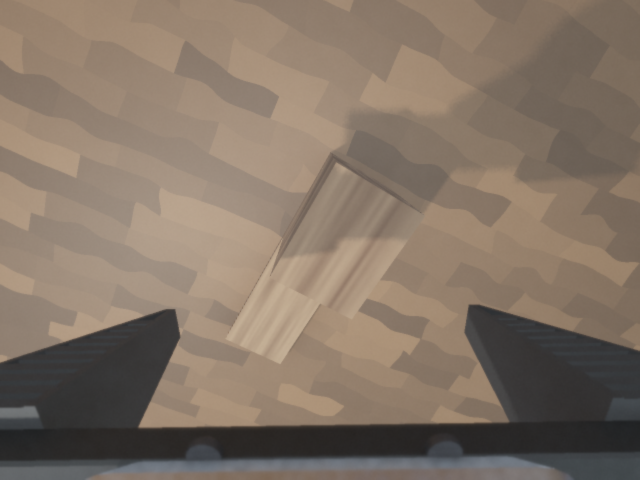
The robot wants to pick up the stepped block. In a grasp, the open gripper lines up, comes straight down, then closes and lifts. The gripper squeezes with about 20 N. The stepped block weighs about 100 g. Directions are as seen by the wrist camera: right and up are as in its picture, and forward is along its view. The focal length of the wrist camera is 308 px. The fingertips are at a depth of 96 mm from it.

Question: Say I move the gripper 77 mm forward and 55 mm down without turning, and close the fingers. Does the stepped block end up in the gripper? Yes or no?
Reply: No
